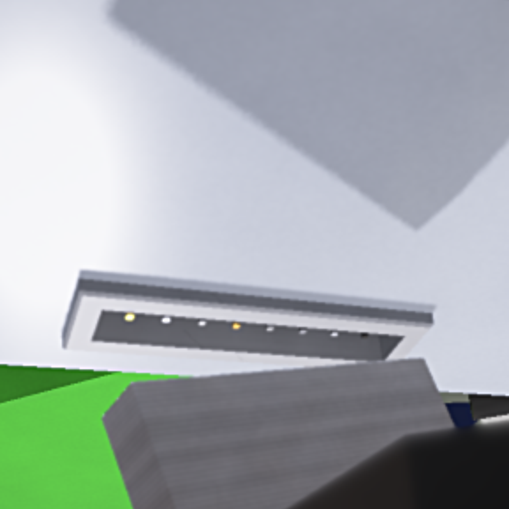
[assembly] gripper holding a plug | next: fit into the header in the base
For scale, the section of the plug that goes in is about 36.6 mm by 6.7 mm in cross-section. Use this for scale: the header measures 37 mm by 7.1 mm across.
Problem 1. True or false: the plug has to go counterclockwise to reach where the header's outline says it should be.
True.
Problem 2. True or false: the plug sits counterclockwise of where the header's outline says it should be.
False.
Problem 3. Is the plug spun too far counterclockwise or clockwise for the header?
Clockwise
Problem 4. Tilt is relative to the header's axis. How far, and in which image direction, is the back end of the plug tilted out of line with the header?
14° to the right
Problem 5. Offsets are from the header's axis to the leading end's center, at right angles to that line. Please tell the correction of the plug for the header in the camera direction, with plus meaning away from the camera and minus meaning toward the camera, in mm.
+14.9 mm
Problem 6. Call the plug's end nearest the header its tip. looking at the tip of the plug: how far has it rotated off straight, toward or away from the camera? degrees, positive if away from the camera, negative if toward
-6°
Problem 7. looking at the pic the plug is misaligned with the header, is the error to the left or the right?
to the right
